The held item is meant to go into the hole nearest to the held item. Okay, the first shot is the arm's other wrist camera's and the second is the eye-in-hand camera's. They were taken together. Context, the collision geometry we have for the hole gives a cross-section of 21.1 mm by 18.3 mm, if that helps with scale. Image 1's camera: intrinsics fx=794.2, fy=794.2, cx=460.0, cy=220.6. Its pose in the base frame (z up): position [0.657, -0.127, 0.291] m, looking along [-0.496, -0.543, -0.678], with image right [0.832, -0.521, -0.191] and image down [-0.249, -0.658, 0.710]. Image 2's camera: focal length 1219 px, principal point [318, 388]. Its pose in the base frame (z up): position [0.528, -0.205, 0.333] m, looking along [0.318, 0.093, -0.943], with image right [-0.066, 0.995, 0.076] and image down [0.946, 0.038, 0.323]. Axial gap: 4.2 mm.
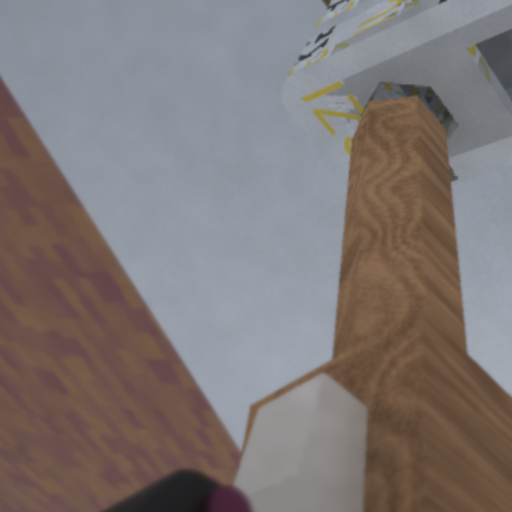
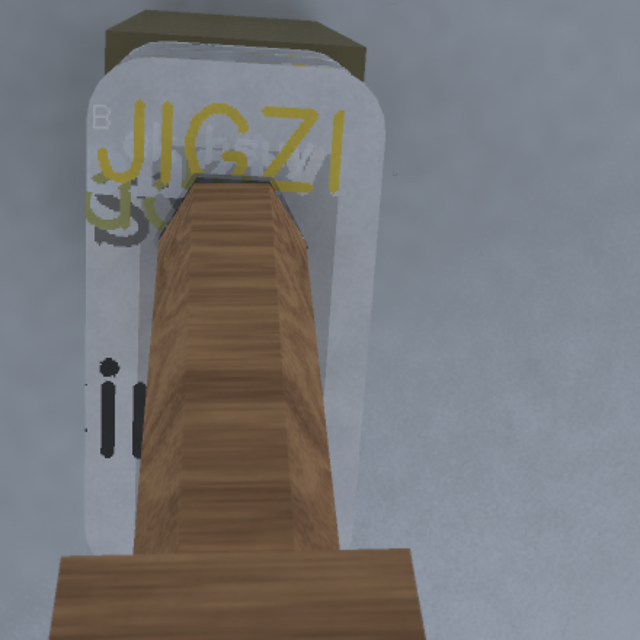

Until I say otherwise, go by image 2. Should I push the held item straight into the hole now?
No. Tilt the held item's rear end 18° up in the image, pivoting on its leading end. Turn it 3° clockwise, as seen from its rear end. Shift the held item 1 mm down in the image. Then guide it straight in.
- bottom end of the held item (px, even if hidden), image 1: [398, 133]
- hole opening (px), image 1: [409, 120]
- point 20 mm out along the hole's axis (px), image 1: [386, 180]
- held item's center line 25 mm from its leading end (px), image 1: [399, 198]
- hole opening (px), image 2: [230, 242]
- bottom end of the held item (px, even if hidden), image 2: [232, 238]
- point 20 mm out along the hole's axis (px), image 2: [231, 275]
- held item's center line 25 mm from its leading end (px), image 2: [233, 337]
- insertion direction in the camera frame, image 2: [-0.08, -0.32, 0.94]
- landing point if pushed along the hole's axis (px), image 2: [232, 232]
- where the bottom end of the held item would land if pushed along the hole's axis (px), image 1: [403, 121]
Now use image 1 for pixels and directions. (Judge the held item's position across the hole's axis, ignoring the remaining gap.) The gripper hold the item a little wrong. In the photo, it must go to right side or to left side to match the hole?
Right side
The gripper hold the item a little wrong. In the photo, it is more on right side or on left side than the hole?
Left side
